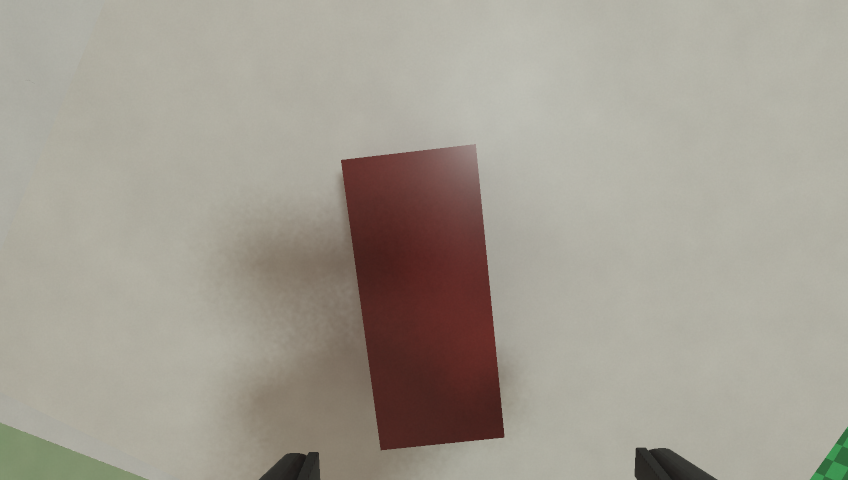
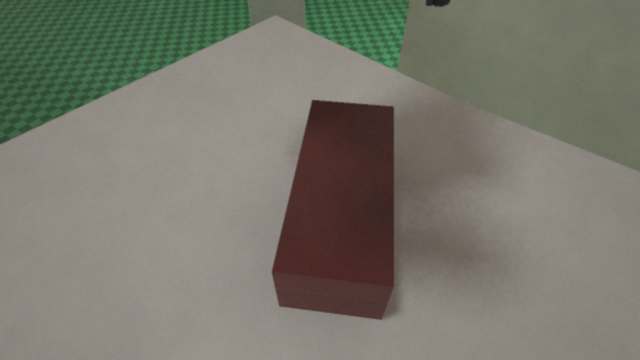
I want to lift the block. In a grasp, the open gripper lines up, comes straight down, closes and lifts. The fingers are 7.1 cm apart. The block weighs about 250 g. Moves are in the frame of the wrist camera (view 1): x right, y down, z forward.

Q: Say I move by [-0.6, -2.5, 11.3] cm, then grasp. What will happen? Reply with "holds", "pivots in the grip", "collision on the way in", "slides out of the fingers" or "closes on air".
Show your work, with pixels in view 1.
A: Open fingertips: [360, 295] and [511, 292]
Their height above the table: 1.5 cm
Way in: clear.
The fingers overlap it by 2.5 cm from their tips.
Width at the pads: 5.4 cm
Once gripped, the pads press on it about 5° from head-on.
Weight: about 250 g
Center of mass: [426, 292], 0.3 cm horizontally from the middle of where it's gripped
The pads can hold that.
Answer: holds

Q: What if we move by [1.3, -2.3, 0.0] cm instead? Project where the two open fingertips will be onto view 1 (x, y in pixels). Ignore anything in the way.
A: [376, 362] and [691, 357]

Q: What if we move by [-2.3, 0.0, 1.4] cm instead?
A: [245, 437] and [521, 433]
